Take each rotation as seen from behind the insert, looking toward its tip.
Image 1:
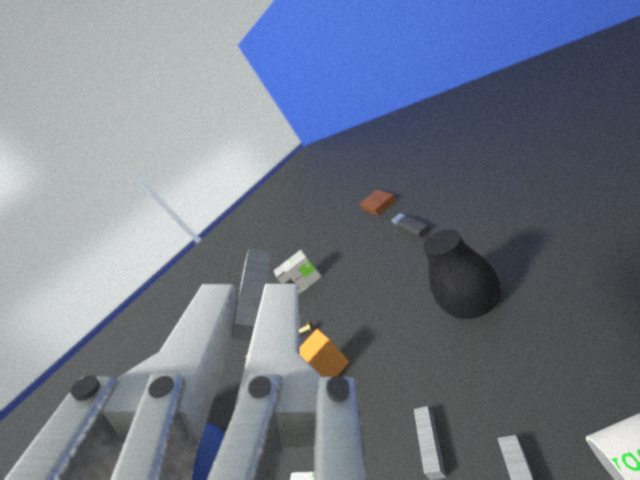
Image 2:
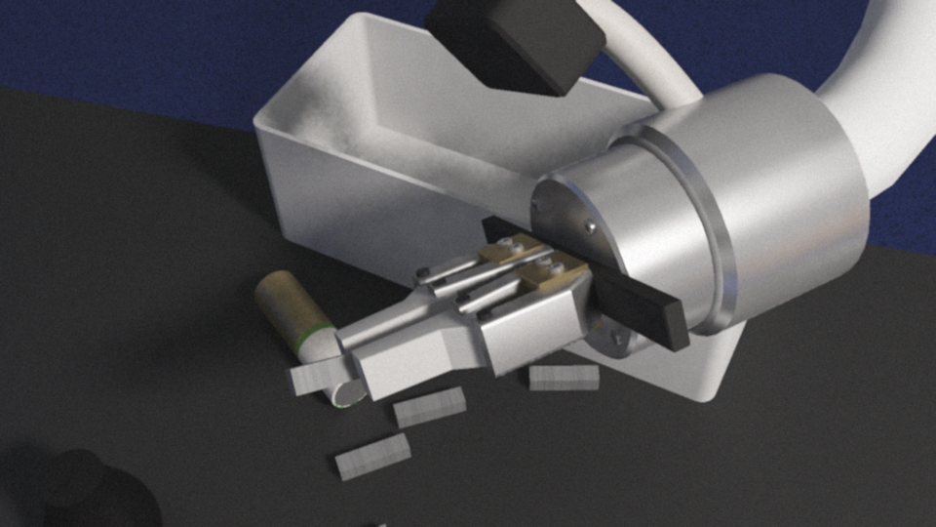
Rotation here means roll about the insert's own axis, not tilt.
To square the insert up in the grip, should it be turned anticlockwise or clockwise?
Anticlockwise
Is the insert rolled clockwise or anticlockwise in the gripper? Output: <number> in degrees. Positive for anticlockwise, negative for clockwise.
-19
